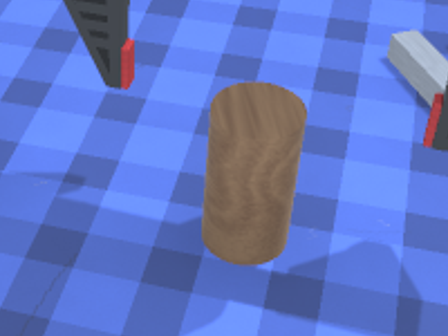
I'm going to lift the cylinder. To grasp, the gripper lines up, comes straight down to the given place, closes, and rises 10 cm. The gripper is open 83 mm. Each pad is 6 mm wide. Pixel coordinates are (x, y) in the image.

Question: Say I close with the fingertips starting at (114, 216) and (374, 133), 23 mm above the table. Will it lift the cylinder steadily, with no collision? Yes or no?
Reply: Yes
